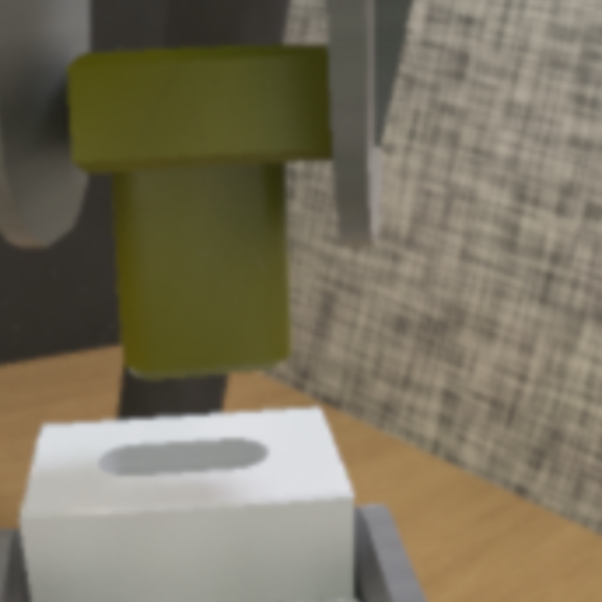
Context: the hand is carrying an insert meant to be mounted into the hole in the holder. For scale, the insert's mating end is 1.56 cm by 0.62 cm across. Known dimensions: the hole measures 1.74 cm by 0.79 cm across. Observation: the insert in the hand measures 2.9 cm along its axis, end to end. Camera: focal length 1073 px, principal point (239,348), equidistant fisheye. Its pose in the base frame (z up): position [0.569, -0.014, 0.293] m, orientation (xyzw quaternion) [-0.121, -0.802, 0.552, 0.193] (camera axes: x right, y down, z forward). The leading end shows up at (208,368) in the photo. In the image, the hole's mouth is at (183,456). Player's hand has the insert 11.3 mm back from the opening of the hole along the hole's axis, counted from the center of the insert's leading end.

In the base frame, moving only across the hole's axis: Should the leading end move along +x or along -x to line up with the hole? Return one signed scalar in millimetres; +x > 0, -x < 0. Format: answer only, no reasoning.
0.6

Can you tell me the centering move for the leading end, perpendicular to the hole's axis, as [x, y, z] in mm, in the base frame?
[0.6, -6.4, -0.7]

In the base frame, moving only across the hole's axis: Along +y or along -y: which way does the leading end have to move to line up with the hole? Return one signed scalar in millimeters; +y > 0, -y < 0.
-6.4

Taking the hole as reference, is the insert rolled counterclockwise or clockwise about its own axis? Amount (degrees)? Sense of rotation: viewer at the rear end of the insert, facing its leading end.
4 degrees counterclockwise

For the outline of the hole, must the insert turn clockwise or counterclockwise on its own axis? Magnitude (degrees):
4 degrees clockwise

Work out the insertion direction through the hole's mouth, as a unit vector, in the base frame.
[-0.20, 0.09, -0.98]

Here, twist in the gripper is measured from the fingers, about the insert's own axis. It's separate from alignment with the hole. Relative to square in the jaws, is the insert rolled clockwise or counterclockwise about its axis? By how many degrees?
18 degrees counterclockwise

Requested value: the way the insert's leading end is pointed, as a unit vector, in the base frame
[-0.17, 0.13, -0.98]

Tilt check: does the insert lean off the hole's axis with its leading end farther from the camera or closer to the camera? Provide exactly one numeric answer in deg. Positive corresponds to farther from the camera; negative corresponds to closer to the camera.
-3

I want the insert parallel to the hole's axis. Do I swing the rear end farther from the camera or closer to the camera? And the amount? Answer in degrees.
3 degrees closer

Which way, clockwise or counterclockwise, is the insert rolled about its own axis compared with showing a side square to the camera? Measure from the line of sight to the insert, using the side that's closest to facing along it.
counterclockwise

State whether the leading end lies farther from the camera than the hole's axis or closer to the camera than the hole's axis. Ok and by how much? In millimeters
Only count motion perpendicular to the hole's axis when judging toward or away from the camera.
5.8 mm closer

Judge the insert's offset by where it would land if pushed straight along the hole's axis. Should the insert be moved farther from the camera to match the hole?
Yes

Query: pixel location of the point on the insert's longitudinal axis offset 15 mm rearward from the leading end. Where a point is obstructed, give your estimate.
(201,206)

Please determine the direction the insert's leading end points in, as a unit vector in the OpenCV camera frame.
[0.04, 0.96, 0.28]

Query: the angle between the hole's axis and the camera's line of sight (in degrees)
66

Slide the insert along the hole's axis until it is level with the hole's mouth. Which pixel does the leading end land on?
(214,479)
